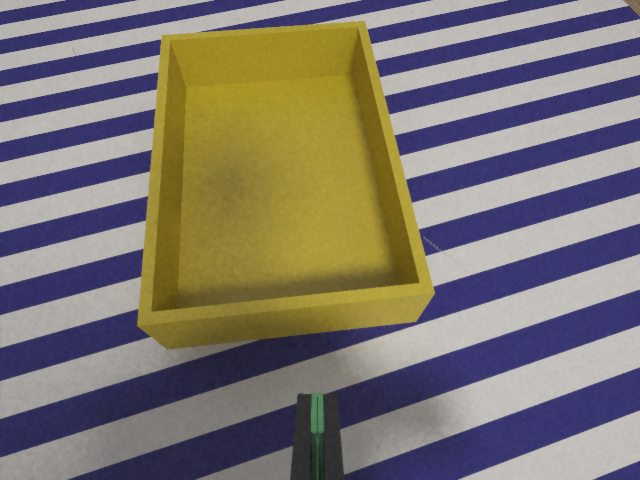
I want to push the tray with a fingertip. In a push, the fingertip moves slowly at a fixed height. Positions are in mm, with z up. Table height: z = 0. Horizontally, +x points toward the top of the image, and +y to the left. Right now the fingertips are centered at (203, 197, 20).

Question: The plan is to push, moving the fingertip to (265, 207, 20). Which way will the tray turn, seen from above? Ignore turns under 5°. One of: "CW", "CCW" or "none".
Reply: none

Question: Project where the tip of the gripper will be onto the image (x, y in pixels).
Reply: (291, 237)

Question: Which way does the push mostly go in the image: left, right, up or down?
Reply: up

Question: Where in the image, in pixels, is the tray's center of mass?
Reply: (278, 173)

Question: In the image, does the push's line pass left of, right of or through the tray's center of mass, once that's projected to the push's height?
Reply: Through it
